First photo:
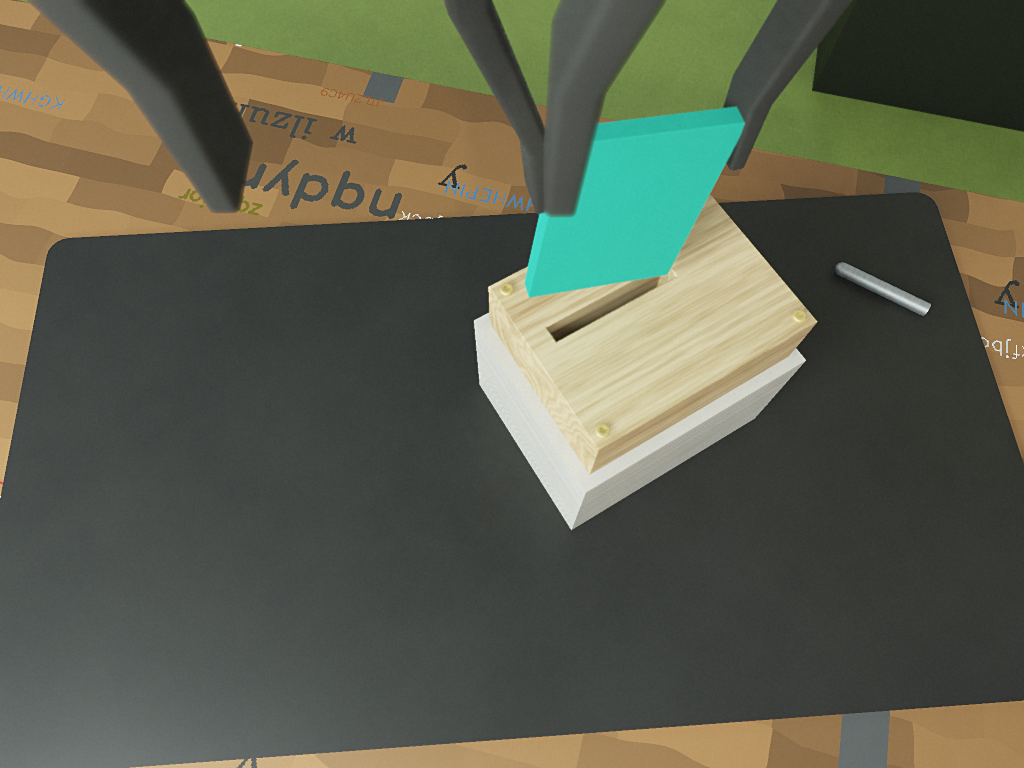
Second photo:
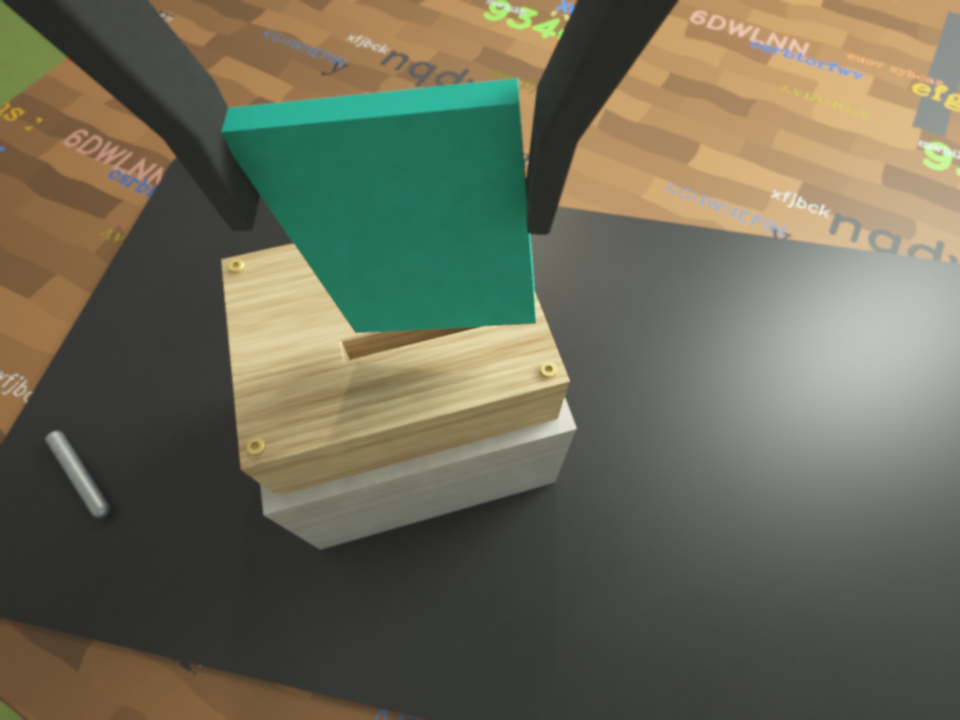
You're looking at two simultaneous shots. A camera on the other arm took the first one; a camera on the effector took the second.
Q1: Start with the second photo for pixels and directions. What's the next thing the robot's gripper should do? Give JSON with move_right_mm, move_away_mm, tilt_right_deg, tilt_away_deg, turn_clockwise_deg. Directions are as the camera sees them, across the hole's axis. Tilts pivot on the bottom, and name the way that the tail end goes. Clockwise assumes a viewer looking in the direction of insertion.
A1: {"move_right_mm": -6.0, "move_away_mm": 5.3, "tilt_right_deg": 7, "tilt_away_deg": 0, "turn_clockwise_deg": -16}
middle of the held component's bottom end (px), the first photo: (596, 279)
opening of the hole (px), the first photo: (612, 301)
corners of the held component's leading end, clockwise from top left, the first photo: (524, 283), (661, 260), (667, 275), (528, 298)
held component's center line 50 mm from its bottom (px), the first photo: (627, 196)
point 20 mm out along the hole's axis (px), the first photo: (618, 276)
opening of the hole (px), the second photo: (427, 329)
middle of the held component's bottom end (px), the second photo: (444, 319)
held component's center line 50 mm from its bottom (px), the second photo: (406, 217)
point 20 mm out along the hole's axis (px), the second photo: (421, 297)
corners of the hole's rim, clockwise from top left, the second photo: (340, 341), (506, 300), (512, 318), (344, 360)
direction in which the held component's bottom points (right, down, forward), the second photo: [0.13, 0.43, 0.90]
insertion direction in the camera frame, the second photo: [0.01, 0.45, 0.89]
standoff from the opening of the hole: 14 mm
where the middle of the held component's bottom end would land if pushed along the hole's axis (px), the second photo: (447, 340)
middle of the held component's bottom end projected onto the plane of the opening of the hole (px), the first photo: (593, 296)
